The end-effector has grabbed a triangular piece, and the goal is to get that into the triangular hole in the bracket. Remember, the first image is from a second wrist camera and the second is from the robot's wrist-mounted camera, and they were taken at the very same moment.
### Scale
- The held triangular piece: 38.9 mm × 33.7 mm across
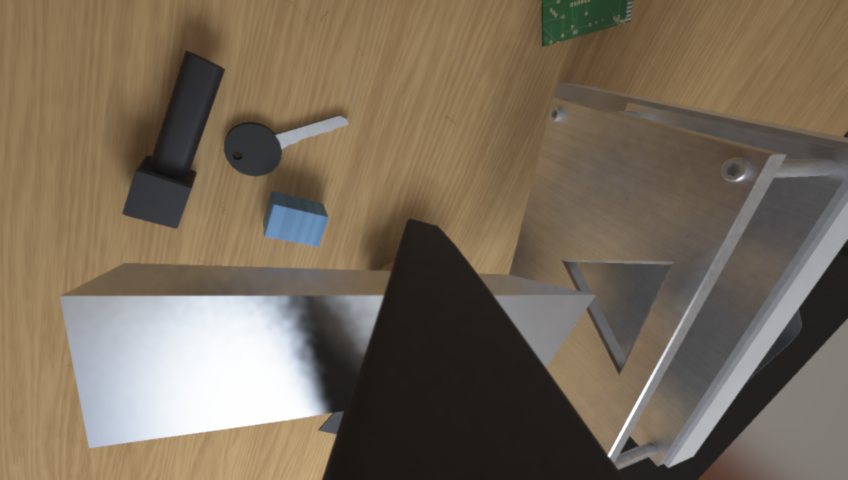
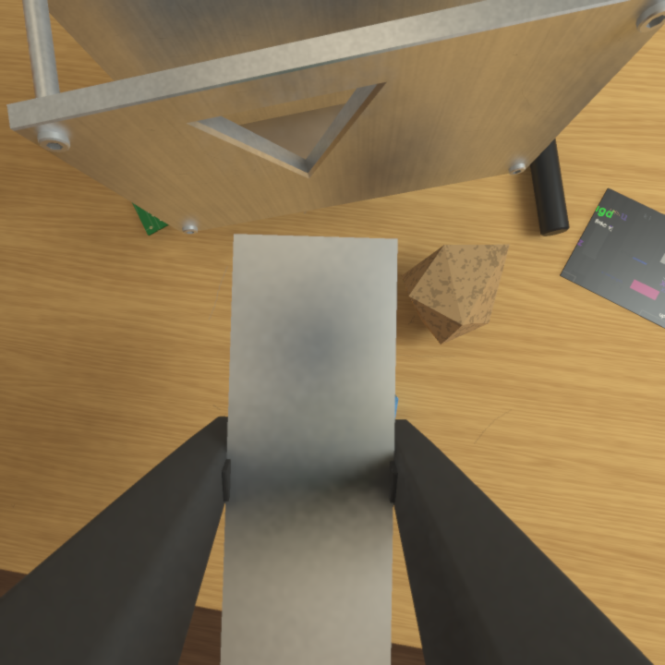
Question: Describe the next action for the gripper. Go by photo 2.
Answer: Tilt the triangular piece's rear end 10 degrees right, pivoting on its tip. Twist it 6 degrees counterclockwise, as seen from its rear end. Then guide it straight in.
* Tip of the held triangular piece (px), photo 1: [542, 316]
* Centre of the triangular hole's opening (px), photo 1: [612, 298]
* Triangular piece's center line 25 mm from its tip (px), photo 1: [480, 319]
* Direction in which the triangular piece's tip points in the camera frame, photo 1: [0.89, 0.07, 0.46]
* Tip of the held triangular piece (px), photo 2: [316, 248]
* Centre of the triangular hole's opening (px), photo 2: [295, 134]
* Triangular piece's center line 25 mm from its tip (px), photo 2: [314, 342]
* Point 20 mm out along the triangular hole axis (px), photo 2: [306, 206]
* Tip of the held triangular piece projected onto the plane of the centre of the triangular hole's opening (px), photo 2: [298, 132]
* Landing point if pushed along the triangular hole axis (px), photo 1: [613, 302]

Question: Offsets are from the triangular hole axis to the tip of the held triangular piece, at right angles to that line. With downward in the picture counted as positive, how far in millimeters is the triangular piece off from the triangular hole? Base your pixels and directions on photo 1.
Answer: +1 mm

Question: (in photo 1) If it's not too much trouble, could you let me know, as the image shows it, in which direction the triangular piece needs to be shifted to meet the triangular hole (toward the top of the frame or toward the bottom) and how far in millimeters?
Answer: Toward the top of the frame, 1 mm
